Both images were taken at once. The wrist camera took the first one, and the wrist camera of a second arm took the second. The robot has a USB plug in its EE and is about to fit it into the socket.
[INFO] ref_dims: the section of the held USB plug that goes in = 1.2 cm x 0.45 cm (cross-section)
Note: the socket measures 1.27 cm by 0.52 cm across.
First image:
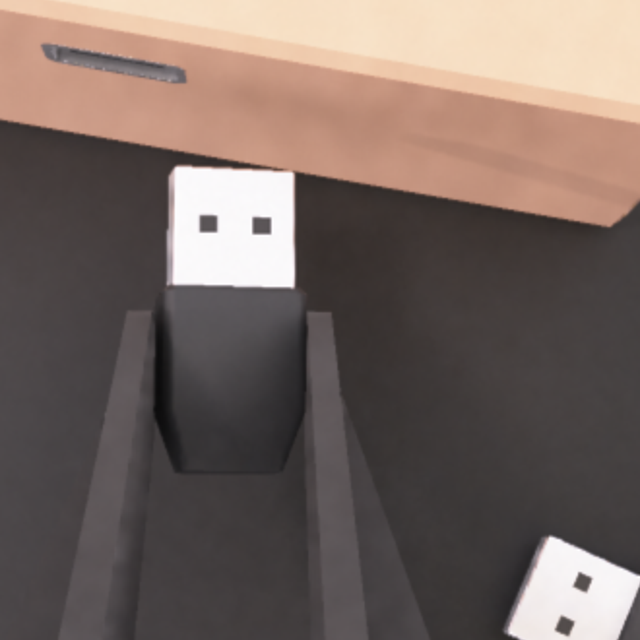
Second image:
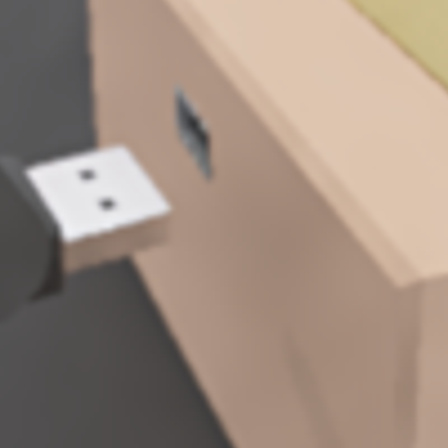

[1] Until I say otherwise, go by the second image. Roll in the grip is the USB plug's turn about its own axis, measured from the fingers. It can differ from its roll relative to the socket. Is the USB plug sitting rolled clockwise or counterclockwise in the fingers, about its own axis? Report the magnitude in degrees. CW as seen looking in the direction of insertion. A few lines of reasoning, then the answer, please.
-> Across its tip, its midline runs from (146, 210) to (147, 176)
Square in the fingers, that would run from (148, 212) to (145, 174)
So it's rolled about 11° clockwise
Final answer: 11° clockwise

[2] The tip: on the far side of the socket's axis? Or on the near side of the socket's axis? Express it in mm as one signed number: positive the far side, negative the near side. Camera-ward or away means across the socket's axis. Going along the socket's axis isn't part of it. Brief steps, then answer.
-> The second image: tip at (146, 193), socket at (192, 131)
The first image: tip at (231, 172), socket at (114, 63)
Let g be the gap along the axis, d the offset away from the second image's camera, and s the offset downward in the second image
s ≈ 5.8 mm
In the second image it looks 5.8 mm out along the axis: 0.97 g + 0.24 d = 5.8
In the first image it looks 13.5 mm across the axis (right is positive): -0.82 d + 0.57 s = 13.5
Solving: g = 9.1 mm, d = -12.4 mm
Final answer: -12.4

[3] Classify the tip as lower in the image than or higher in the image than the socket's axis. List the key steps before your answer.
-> Tip at (146, 193), socket at (192, 131)
Gap along the axis ≈ 9.1 mm
Pushed straight in, it lands at (228, 179)
Its miss has a component of 52.8 px toward the bottom of the picture
Scale that way ≈ 9.07 px/mm
Offset = 52.8 / 9.07 = 5.8 mm
Final answer: Lower

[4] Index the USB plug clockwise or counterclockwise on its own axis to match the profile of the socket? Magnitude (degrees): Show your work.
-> Across its tip, its midline runs from (146, 210) to (147, 176)
Matched to the socket, that would run from (148, 212) to (145, 174)
So it's rolled about 11° clockwise
Final answer: 11° counterclockwise

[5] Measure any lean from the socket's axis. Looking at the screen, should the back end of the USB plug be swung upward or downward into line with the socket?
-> upward

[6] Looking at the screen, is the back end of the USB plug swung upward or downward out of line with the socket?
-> downward

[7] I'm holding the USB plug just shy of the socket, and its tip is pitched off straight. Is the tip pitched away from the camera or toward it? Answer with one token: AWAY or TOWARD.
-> AWAY

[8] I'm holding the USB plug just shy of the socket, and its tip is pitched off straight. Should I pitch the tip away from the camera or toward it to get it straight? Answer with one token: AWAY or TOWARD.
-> TOWARD
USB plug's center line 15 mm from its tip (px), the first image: (230, 321)
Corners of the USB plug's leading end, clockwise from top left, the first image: (175, 164), (295, 170), (286, 179), (168, 174)
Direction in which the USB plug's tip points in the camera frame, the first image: [0.00, -0.98, 0.19]
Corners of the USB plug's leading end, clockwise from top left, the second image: (124, 145), (172, 209), (170, 243), (123, 178)
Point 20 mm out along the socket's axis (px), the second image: (21, 159)
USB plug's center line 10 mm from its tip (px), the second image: (58, 217)
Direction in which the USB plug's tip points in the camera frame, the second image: [0.81, -0.25, 0.53]
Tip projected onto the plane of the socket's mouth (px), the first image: (247, 85)

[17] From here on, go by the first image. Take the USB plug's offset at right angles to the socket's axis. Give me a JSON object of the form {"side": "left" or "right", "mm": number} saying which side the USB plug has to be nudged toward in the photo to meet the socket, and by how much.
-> {"side": "left", "mm": 13.5}

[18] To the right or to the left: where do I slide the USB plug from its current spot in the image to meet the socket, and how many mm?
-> To the left, 13.5 mm

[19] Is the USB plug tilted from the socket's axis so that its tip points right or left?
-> Left

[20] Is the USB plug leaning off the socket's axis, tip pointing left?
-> Yes
